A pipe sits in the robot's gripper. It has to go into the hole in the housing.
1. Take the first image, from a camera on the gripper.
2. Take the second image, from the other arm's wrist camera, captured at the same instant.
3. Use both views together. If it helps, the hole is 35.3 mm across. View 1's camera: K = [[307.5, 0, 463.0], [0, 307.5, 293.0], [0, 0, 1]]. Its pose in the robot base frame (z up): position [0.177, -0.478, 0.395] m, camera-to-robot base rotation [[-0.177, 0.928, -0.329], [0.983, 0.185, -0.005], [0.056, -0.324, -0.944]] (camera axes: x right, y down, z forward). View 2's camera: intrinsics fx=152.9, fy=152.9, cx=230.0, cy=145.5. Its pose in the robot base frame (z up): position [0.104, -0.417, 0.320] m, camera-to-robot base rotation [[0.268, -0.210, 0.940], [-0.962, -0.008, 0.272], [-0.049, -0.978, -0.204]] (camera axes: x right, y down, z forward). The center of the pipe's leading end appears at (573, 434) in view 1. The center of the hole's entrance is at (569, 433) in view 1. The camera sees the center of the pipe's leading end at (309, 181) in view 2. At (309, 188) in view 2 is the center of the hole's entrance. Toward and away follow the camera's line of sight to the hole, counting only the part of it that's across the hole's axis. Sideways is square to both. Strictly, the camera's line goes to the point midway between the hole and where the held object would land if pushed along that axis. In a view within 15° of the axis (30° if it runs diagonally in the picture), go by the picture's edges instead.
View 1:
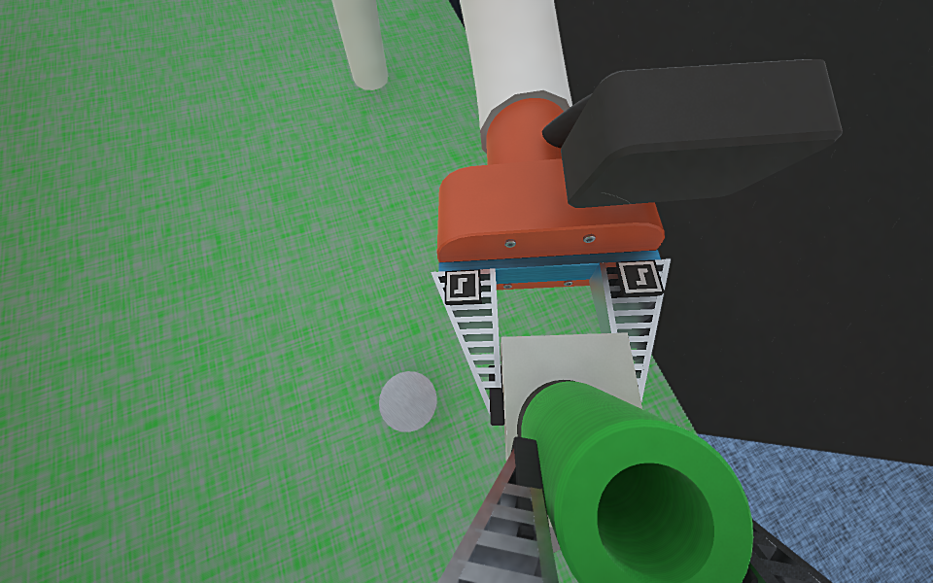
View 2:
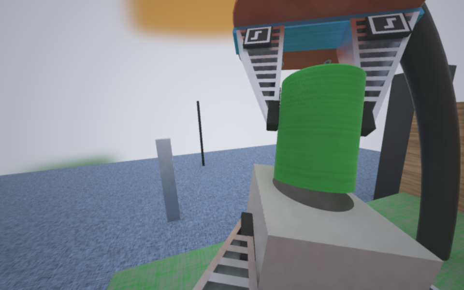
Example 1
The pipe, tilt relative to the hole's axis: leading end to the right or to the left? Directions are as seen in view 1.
Left
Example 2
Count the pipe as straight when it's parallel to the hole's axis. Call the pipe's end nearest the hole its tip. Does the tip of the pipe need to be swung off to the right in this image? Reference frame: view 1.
Yes.
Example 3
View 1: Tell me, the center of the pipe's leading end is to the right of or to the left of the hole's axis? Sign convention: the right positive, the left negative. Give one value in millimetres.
+0.5
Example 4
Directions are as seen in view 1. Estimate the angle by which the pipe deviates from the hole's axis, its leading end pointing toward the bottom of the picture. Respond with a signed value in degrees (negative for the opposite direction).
-12
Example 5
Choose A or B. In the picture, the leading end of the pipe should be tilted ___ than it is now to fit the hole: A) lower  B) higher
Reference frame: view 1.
A
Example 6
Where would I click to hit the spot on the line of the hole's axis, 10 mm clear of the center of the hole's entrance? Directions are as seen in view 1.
(576, 436)
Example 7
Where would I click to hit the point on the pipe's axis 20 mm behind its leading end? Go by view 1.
(595, 458)
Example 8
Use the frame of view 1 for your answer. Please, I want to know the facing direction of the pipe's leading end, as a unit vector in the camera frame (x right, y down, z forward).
[0.06, 0.13, 0.99]
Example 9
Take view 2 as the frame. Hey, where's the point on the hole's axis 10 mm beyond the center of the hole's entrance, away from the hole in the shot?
(313, 169)
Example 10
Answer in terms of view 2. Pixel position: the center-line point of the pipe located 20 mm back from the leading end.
(313, 140)
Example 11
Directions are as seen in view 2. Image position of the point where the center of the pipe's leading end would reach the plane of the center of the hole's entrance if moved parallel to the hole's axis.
(308, 188)
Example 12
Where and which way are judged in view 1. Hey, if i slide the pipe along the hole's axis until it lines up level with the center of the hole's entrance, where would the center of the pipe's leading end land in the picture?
(570, 433)
